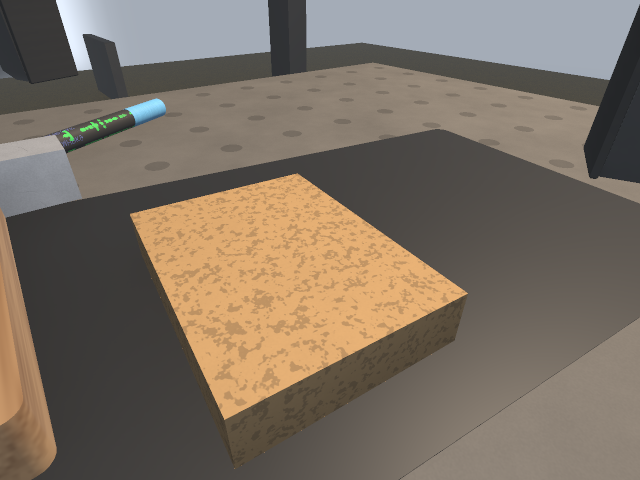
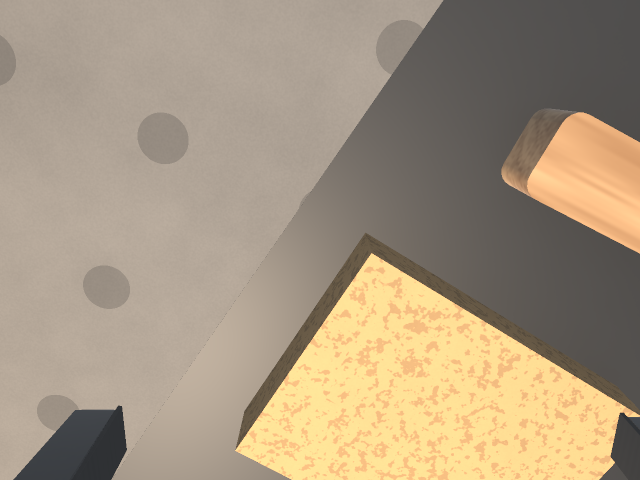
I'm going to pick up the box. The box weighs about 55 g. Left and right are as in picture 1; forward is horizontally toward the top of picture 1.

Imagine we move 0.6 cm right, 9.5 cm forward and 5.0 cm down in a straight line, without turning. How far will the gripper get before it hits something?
All the way
